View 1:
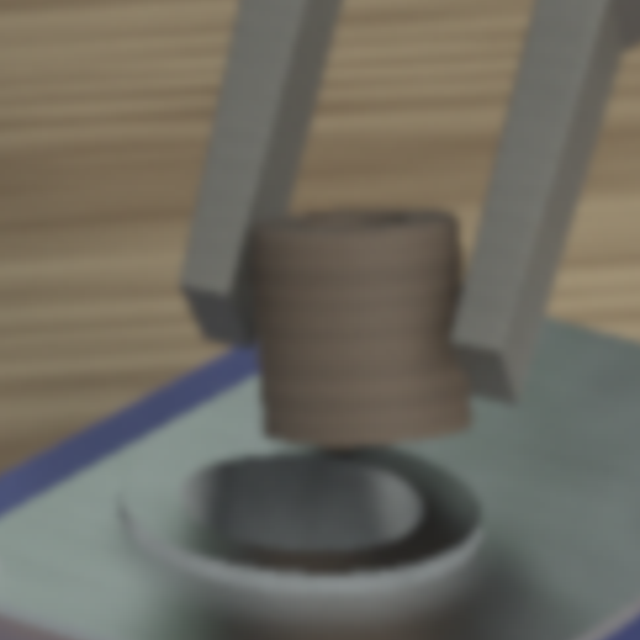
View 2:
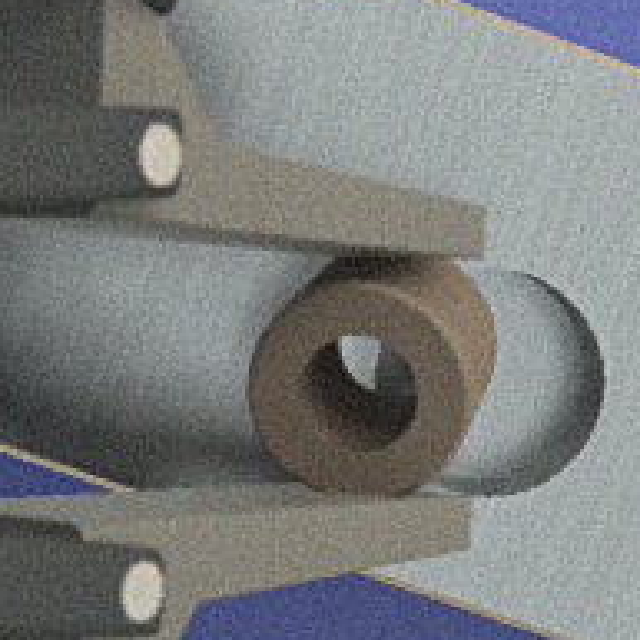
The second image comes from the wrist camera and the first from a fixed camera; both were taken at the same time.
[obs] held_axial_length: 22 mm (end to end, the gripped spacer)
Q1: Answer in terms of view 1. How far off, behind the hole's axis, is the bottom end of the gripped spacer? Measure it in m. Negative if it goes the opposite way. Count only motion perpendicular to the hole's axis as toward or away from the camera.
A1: 0.0096
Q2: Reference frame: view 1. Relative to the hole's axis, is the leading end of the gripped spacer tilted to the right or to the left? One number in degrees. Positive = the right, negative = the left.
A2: 7
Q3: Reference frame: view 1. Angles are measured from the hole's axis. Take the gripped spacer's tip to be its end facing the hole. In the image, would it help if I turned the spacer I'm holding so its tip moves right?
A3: No
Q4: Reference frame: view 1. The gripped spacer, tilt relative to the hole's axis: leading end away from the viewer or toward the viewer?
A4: toward
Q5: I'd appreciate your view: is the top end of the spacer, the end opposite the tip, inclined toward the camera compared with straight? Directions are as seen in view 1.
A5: No
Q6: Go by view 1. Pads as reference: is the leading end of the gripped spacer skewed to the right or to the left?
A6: right
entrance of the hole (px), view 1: [300, 501]
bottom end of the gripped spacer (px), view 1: [367, 429]
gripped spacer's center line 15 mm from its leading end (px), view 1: [358, 285]
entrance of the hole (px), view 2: [489, 383]
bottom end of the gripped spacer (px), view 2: [394, 343]
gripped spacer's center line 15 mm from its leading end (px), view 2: [370, 377]
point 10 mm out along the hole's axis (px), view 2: [500, 391]
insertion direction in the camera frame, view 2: [-0.06, -0.11, 0.99]
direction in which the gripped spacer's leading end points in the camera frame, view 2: [0.16, -0.26, 0.95]
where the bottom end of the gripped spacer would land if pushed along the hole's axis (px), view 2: [391, 340]
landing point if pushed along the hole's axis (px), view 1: [365, 468]
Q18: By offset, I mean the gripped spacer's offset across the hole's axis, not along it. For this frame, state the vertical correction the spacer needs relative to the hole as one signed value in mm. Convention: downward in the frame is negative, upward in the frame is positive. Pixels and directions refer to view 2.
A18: -4.6 mm
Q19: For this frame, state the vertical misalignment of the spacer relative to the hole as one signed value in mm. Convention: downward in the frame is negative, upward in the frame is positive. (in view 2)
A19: +4.6 mm
